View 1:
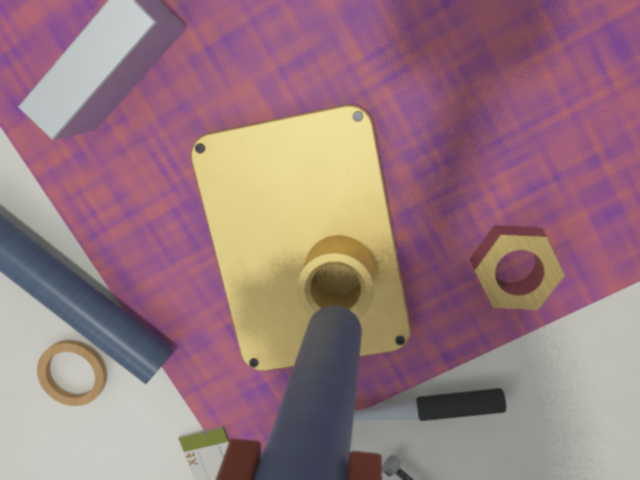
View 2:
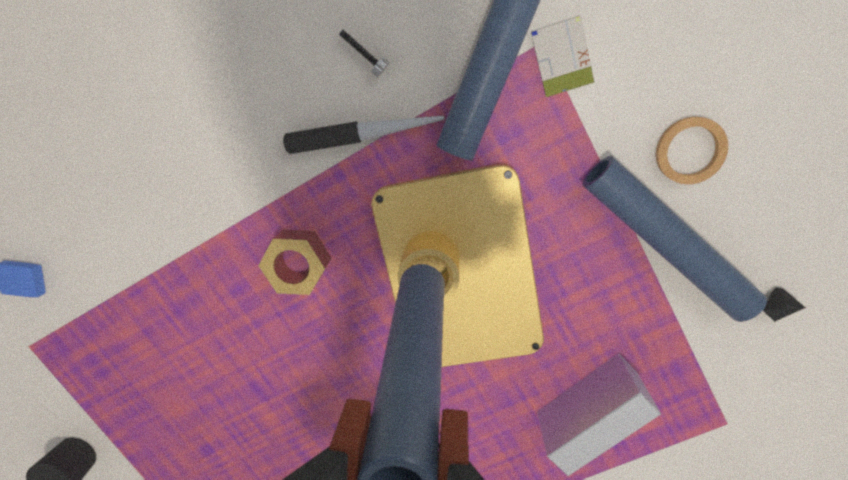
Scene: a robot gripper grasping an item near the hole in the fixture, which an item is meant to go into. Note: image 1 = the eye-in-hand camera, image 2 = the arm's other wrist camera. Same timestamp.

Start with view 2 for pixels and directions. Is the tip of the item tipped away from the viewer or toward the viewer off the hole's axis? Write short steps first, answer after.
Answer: If it were straight, the item would be seen about 24° from end-on
It's seen about 27° from end-on
Its tail end leans 27 - 24 = 3° away from the viewer, so its tip points toward the viewer
Answer: toward
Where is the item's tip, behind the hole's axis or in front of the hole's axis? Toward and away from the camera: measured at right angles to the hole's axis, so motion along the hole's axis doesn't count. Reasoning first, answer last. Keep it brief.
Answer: View 2: tip at (422, 284), hole at (428, 278)
View 1: tip at (334, 331), hole at (335, 290)
Let g be the gap along the axis, d the offset away from view 2's camera, and s the offset to the right in view 2
s ≈ -2.4 mm
In view 2 it looks 3.1 mm out along the axis: 0.39 g + 0.92 d + 0.01 s = 3.1
In view 1 it looks 14.8 mm out along the axis: 0.34 g - 0.94 d + 0.03 s = 14.8
Solving: g = 24.5 mm, d = -7.0 mm
Answer: in front
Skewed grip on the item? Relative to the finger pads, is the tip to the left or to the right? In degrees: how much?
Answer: 1 deg left
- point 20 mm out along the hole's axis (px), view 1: (331, 308)
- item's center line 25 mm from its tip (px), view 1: (328, 357)
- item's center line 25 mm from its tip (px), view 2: (418, 312)
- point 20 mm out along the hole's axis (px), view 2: (425, 294)
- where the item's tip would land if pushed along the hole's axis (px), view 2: (425, 264)
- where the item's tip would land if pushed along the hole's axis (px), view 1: (338, 307)
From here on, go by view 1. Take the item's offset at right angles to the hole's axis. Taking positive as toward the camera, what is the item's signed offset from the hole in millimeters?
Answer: -6.9 mm
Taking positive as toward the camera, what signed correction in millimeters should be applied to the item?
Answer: +6.9 mm
